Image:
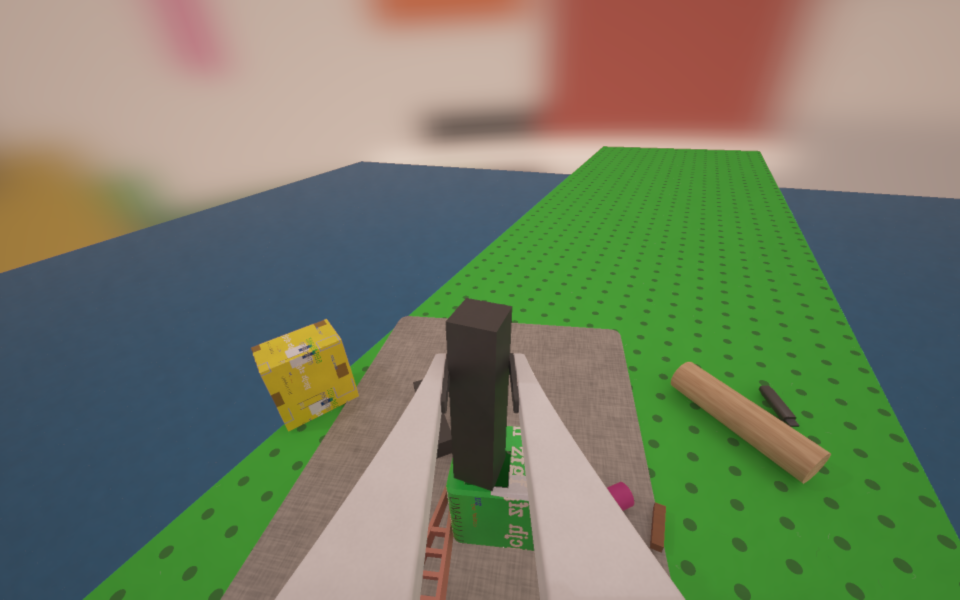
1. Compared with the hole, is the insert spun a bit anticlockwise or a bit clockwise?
clockwise
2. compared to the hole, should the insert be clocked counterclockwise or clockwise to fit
counterclockwise
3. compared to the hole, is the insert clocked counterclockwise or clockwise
clockwise
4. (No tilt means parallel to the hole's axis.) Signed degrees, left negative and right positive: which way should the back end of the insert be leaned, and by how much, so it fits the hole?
-3°
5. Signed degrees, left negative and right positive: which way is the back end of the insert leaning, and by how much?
+3°
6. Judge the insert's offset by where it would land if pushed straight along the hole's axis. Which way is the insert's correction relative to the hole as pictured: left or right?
Right
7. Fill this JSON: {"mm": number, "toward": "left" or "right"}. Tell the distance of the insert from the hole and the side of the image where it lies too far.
{"mm": 3.8, "toward": "left"}
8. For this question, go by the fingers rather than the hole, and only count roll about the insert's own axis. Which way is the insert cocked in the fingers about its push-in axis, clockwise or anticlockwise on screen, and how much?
clockwise, 21°
